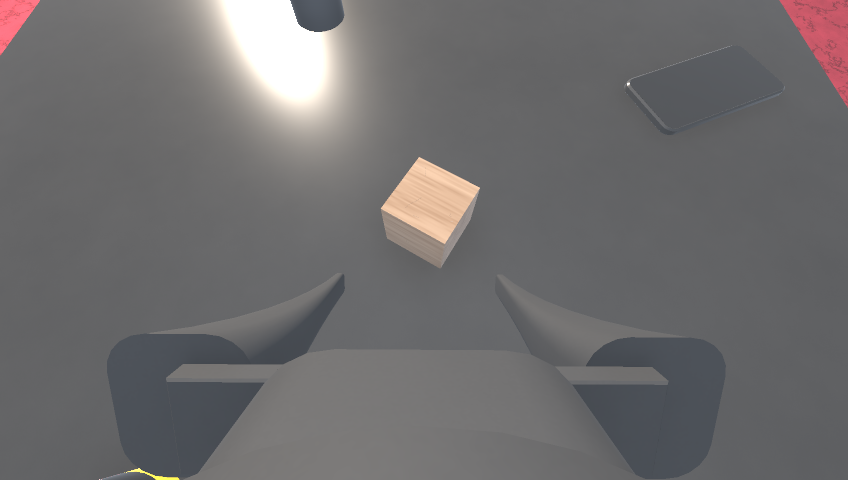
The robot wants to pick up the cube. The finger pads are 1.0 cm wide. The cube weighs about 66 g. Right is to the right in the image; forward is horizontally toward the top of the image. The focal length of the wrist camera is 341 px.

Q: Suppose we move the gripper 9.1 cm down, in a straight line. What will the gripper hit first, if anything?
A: The table
